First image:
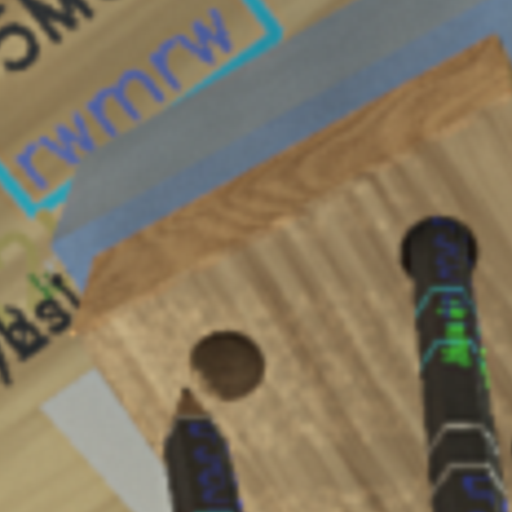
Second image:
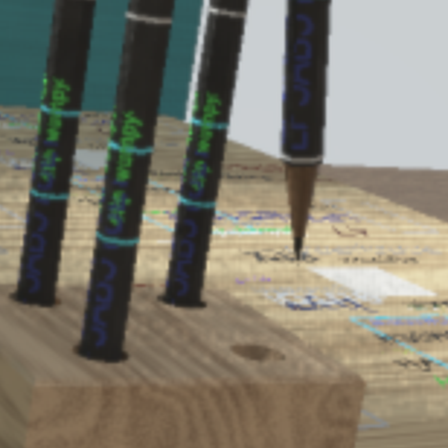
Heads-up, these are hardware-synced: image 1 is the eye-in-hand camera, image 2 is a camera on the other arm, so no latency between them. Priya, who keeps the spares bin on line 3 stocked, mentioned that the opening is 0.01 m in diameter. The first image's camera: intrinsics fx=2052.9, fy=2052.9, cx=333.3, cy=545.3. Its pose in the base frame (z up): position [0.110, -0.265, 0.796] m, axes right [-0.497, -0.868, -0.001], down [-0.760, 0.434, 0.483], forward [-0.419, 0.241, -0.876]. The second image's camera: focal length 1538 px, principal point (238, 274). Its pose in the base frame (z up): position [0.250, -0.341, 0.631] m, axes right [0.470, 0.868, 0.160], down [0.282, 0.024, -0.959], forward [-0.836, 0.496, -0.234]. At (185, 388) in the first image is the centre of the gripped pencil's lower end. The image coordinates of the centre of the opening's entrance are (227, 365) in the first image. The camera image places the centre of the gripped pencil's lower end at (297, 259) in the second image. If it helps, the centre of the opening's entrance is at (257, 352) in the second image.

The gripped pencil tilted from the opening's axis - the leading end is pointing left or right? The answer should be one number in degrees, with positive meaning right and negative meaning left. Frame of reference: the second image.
7
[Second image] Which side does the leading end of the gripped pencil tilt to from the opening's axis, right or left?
right
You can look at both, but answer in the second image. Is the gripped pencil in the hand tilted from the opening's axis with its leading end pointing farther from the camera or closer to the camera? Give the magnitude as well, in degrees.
farther, 5 degrees
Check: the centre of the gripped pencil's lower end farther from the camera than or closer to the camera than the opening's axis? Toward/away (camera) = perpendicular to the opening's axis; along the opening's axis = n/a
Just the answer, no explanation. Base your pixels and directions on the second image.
closer
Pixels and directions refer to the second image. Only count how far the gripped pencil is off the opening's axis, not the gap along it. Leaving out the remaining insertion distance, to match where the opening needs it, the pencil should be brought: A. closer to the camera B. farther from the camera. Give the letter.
B
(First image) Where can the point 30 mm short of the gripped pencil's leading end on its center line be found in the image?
(202, 484)
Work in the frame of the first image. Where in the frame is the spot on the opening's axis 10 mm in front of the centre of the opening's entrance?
(223, 398)
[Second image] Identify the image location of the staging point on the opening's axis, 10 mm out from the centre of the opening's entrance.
(266, 299)
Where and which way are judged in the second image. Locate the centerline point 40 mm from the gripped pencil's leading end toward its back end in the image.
(307, 28)
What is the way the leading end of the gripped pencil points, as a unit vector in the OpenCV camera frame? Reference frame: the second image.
[-0.03, 0.95, 0.31]
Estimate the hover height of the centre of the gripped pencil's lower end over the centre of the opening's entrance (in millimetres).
19.4 mm
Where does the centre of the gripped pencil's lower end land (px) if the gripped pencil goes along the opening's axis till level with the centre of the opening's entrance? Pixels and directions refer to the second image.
(279, 365)
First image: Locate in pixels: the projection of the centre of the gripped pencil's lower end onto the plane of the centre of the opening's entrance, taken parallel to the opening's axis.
(194, 325)
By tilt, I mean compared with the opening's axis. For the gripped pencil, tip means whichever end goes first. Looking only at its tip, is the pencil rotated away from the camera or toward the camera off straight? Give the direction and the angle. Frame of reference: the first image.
Away from the camera, 6°
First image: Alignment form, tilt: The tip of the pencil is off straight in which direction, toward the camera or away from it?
The tip is off straight by 6° away from the camera.
